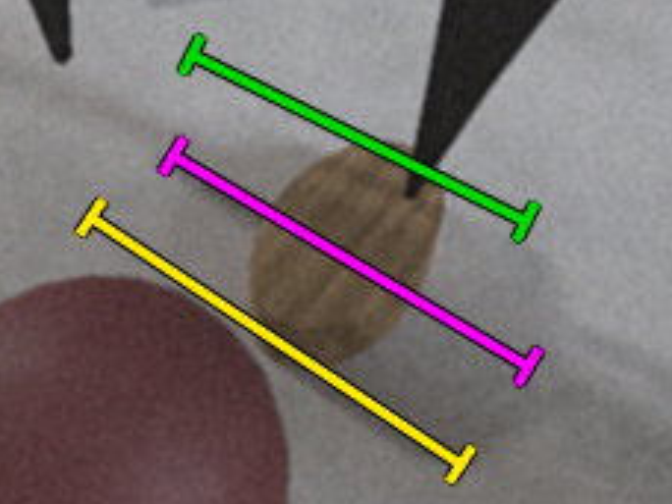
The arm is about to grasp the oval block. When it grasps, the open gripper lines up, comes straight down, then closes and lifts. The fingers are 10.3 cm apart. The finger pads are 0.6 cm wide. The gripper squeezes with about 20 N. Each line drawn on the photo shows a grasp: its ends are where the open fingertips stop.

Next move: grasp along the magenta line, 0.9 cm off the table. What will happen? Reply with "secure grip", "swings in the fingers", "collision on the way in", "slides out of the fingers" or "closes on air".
secure grip
